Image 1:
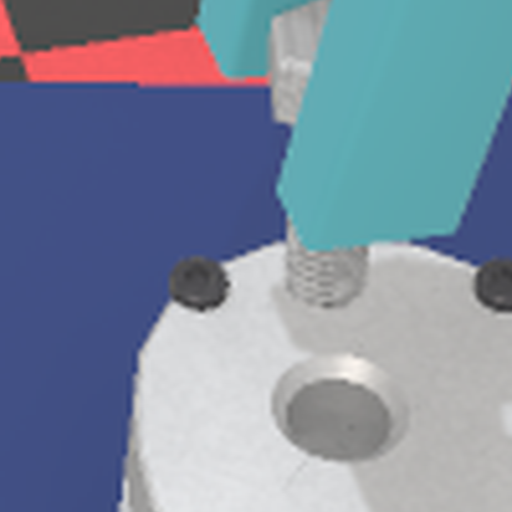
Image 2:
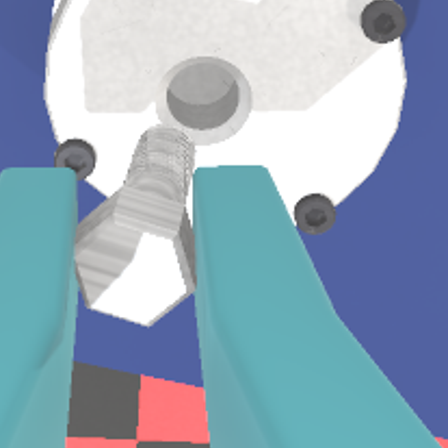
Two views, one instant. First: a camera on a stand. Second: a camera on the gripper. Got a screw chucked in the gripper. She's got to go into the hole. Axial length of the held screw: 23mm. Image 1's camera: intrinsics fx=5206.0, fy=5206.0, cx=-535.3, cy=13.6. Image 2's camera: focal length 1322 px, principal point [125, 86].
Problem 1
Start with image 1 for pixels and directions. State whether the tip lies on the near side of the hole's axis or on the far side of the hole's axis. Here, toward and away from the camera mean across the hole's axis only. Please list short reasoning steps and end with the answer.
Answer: Image 1: tip at [324, 286], hole at [340, 408]
Image 2: tip at [166, 150], hole at [203, 101]
Let g be the gap along the axis, d the offset away from image 1's camera, and s the offset to the right in image 1
s ≈ -2.5 mm
In image 1 it looks 8.4 mm out along the axis: 0.64 g + 0.77 d = 8.4
In image 2 it looks 4.2 mm out along the axis: 0.42 g - 0.51 d - 0.75 s = 4.2
Solving: g = 9.3 mm, d = 3.1 mm
Final answer: far side
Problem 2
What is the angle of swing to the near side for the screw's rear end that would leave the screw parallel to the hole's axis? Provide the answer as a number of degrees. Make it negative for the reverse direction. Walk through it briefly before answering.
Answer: If it were straight, the screw would be seen about 41° from end-on
It's seen about 49° from end-on
Its rear end leans 49 - 41 = 8° to the far side, so its tip points to the near side
Final answer: 8
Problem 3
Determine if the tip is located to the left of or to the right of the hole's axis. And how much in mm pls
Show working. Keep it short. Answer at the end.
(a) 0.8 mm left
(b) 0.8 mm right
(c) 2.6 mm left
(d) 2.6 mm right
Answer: Tip at [324, 286], hole at [340, 408]
Gap along the axis ≈ 9.3 mm
Pushed straight in, it lands at [310, 368]
Its miss has a component of 35.6 px left
Scale that way ≈ 13.96 px/mm
Offset = 35.6 / 13.96 = 2.6 mm
Final answer: c
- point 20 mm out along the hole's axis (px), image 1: [370, 227]
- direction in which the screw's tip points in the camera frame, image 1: [0.04, 0.79, 0.61]
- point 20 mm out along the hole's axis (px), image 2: [215, 195]
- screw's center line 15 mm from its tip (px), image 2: [144, 226]
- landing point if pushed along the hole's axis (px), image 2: [164, 109]
